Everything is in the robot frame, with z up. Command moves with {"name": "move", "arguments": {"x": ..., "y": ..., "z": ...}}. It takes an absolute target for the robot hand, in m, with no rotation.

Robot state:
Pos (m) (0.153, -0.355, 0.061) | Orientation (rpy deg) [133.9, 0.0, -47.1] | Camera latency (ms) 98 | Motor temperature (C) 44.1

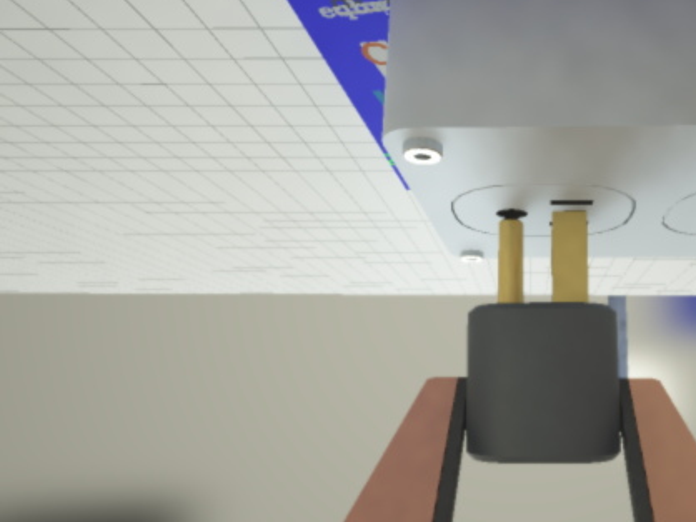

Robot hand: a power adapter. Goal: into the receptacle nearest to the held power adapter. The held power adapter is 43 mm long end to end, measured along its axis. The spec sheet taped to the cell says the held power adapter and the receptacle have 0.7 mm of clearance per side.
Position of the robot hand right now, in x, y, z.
(0.153, -0.355, 0.061)

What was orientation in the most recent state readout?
[133.9, 0.0, -47.1]

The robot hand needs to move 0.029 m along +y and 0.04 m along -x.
{"name": "move", "arguments": {"x": 0.113, "y": -0.326, "z": 0.061}}
